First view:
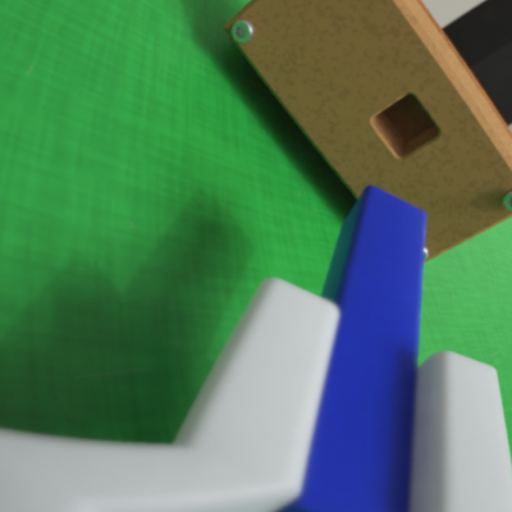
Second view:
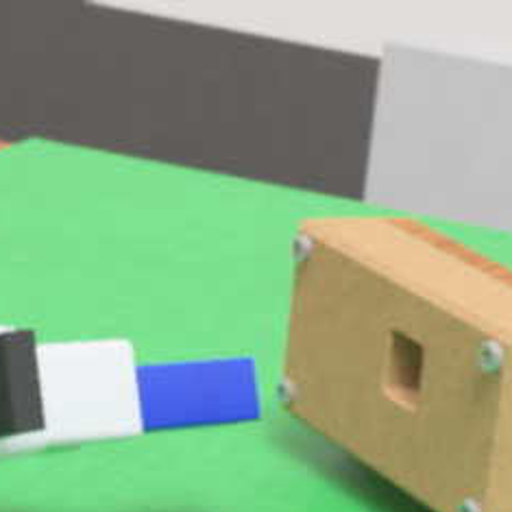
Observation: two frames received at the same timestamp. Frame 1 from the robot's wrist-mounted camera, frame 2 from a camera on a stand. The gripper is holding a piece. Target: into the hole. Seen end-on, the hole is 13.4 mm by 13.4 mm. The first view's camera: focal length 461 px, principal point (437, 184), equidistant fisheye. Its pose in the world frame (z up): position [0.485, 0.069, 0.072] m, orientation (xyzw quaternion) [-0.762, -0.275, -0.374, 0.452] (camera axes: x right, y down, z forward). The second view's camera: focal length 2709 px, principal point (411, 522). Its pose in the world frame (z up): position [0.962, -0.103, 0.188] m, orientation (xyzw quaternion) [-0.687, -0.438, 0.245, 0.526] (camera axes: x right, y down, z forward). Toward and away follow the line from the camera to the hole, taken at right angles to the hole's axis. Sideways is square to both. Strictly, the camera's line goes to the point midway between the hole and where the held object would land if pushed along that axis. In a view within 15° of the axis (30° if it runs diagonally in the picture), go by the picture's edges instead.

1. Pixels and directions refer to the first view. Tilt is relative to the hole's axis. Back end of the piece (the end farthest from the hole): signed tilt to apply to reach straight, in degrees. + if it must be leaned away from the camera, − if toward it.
-3°
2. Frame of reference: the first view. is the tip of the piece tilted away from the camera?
no
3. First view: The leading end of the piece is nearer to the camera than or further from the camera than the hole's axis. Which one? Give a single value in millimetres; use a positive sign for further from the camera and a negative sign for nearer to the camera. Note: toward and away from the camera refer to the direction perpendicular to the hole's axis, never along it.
4
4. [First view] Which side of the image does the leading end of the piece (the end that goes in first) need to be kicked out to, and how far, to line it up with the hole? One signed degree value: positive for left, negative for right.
-5°
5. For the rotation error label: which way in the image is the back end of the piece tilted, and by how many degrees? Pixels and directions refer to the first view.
Right, 5°
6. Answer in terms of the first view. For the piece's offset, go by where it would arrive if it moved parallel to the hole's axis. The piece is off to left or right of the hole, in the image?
Right
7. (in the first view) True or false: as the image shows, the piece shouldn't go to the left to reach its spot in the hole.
False
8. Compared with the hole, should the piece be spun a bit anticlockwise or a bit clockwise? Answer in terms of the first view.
clockwise
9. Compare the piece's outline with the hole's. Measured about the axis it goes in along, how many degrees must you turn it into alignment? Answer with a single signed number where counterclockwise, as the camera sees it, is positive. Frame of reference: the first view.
-24 degrees
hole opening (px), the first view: (405, 127)
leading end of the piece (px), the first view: (382, 222)
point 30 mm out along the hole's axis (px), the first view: (383, 176)
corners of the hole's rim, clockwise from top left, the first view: (369, 120), (411, 92), (441, 134), (400, 160)
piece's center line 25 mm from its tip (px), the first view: (364, 325)
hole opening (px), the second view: (403, 369)
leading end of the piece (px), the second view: (240, 391)
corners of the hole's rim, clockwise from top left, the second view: (390, 329), (423, 348), (415, 411), (383, 390)
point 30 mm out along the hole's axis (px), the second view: (273, 375)
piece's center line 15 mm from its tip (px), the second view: (175, 397)
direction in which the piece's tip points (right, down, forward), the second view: [0.80, -0.10, 0.60]
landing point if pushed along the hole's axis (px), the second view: (413, 383)
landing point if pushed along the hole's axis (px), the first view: (411, 144)
